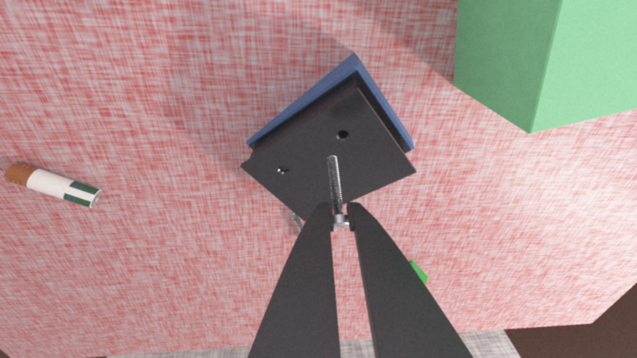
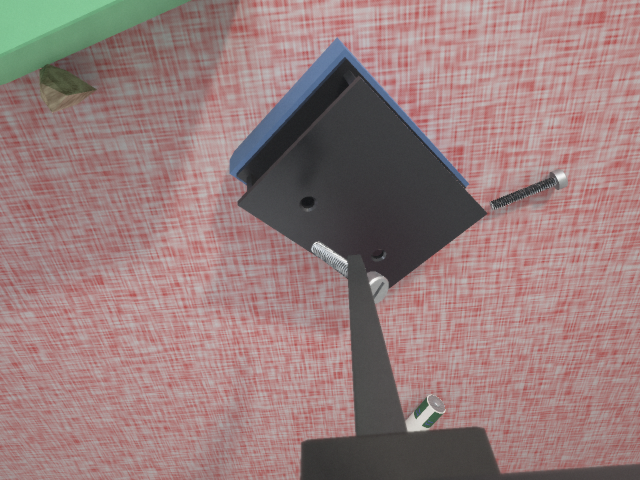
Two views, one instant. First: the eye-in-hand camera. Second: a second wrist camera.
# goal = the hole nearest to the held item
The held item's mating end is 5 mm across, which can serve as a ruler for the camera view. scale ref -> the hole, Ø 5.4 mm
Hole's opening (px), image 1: x=342, y=135
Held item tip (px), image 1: x=331, y=157
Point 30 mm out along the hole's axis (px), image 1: x=341, y=171
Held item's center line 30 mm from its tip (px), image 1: x=338, y=215
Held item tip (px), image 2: x=316, y=247
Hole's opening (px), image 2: x=308, y=204
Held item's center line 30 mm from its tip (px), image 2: x=367, y=284
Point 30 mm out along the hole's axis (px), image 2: x=321, y=253
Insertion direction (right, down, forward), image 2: [-0.17, -0.63, 0.76]
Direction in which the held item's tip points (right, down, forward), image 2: [-0.53, -0.36, 0.77]
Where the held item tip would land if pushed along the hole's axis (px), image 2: x=308, y=214
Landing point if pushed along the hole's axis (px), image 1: x=333, y=134

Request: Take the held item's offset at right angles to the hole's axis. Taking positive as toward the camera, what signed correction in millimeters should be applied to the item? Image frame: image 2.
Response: +4.9 mm

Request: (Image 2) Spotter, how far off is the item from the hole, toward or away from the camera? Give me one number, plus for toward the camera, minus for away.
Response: -4.9 mm

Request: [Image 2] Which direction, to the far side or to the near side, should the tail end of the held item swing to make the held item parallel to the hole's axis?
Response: Far side

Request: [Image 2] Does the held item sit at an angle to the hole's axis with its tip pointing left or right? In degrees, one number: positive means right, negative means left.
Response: -24

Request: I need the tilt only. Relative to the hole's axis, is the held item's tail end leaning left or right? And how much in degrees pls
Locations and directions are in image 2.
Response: Right, 24 degrees

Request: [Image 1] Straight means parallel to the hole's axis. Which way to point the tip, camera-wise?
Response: Away from the camera.

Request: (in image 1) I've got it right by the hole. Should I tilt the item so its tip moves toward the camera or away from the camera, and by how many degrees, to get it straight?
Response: Tip away from the camera, 24°
